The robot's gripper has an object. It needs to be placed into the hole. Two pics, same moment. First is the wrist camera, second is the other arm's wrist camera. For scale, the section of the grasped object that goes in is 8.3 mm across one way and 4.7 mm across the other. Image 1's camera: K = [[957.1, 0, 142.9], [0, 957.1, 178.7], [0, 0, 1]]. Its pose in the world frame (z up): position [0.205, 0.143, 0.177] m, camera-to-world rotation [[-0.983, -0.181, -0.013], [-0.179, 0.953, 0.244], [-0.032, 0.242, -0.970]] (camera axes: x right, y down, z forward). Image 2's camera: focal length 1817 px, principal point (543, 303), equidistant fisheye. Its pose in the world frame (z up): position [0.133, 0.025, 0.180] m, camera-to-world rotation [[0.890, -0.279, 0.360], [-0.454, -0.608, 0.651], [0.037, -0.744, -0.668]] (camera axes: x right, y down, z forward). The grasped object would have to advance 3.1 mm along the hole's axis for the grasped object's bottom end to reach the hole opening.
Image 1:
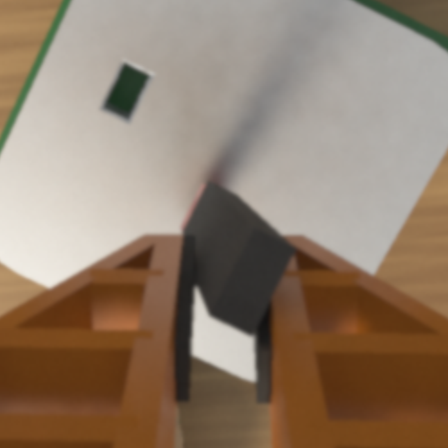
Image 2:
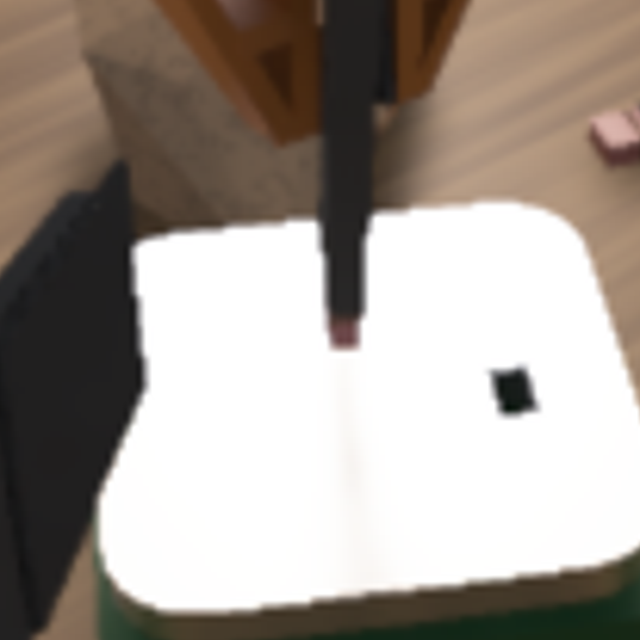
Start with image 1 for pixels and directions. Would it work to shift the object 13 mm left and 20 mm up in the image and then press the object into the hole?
No. Swing the object's back end 3 deg left and 10 deg down in the image, pivoting on its tip. Then make that move, and slide it straight in.
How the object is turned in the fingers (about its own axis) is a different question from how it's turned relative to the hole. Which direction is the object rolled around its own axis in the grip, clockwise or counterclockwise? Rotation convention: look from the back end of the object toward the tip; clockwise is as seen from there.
Clockwise
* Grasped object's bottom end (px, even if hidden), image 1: (203, 211)
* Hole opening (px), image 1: (126, 91)
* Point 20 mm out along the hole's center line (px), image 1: (119, 113)
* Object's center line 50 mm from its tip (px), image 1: (237, 260)
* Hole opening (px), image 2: (513, 390)
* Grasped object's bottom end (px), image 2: (341, 326)
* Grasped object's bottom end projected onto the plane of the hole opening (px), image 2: (342, 343)
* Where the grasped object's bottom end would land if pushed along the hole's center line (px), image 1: (202, 206)
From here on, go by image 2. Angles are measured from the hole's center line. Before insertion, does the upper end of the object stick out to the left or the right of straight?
right
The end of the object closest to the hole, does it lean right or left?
It leans left.
